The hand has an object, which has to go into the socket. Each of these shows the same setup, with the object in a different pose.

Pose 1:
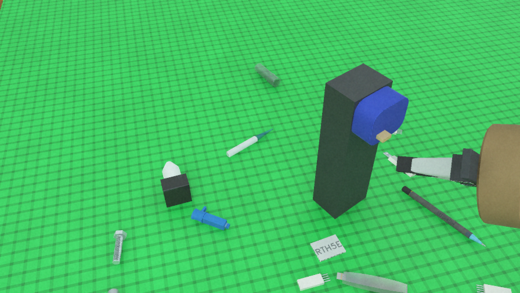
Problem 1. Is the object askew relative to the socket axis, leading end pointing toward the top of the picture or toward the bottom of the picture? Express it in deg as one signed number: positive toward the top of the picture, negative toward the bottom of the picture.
2
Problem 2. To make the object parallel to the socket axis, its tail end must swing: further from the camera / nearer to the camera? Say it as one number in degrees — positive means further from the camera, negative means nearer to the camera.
-8
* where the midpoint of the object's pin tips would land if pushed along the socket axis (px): (380, 149)

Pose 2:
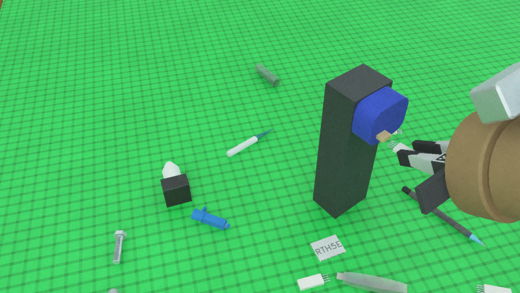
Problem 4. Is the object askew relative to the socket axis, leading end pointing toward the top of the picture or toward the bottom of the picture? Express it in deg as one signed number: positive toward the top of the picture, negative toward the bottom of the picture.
-5
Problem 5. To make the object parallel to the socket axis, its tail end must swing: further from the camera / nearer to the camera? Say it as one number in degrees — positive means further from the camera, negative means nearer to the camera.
-5
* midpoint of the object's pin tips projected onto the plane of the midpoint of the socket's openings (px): (385, 140)

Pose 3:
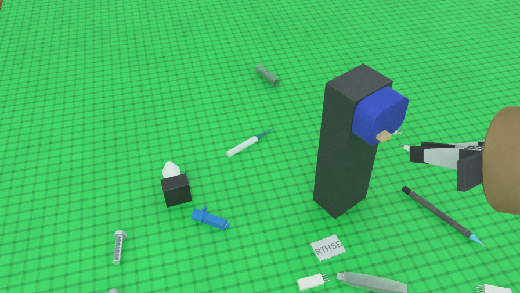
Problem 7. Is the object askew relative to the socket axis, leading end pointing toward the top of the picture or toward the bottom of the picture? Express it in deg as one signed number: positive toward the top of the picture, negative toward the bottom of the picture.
-9
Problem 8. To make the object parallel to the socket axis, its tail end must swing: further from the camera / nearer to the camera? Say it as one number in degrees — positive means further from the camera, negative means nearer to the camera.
15
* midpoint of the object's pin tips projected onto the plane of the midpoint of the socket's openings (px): (391, 137)

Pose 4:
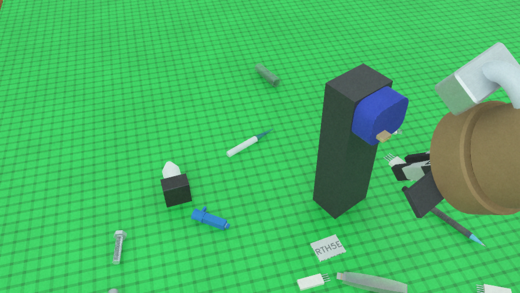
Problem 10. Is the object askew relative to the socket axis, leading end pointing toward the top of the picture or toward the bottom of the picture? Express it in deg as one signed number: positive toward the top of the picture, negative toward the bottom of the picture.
1
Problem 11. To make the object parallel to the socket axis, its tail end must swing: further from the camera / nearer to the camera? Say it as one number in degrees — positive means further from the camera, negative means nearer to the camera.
-2
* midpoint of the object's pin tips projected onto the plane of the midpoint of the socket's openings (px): (379, 150)

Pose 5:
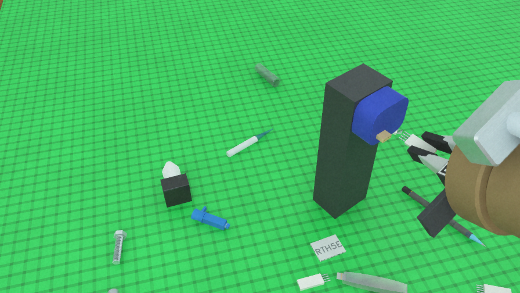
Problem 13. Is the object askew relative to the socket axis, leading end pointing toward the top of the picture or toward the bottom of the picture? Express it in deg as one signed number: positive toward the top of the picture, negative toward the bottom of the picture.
-1
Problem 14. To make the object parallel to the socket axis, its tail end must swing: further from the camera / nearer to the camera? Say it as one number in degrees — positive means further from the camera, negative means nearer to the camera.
-1
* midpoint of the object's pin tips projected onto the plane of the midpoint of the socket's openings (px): (392, 128)
